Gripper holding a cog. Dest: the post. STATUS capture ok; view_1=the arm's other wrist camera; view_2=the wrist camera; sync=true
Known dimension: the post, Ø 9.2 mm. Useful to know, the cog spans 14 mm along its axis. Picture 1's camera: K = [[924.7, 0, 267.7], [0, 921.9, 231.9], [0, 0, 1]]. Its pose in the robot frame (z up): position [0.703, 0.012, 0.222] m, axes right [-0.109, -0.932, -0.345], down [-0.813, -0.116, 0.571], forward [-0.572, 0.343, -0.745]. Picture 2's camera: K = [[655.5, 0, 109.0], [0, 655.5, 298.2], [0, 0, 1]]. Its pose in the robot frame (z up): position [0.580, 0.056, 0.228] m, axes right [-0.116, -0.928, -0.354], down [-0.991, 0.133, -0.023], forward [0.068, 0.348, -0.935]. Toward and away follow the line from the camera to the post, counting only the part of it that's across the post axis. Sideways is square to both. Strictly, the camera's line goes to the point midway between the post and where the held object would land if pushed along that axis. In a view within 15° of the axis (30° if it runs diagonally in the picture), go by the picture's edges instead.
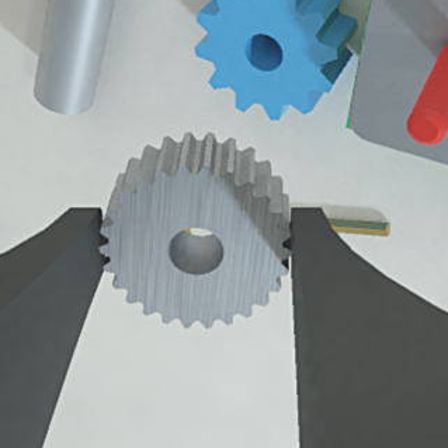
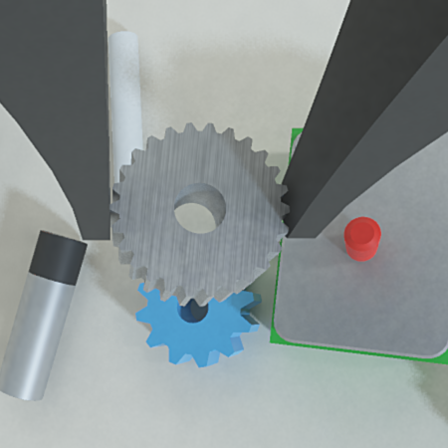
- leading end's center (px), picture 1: [200, 213]
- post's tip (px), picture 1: [424, 130]
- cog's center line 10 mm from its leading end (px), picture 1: [197, 239]
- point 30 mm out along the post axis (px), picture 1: [391, 205]
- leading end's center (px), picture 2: [191, 225]
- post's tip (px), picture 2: [362, 233]
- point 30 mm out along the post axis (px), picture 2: [363, 217]
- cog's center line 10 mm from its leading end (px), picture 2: [197, 213]
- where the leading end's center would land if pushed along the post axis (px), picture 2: [228, 245]
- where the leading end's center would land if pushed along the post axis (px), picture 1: [275, 109]

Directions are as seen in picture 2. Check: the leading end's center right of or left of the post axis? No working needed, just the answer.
left

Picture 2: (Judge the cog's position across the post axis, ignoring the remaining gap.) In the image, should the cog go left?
No

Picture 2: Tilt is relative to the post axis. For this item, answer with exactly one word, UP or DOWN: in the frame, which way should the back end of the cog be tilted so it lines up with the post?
DOWN

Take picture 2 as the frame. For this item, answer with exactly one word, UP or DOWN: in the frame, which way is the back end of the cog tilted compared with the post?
UP

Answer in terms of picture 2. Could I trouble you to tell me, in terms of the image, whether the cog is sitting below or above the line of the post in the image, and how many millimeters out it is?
Below, 1.9 mm

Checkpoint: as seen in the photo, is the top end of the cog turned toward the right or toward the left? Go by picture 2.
right

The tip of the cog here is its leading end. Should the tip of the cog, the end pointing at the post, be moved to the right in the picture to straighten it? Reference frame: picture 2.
Yes
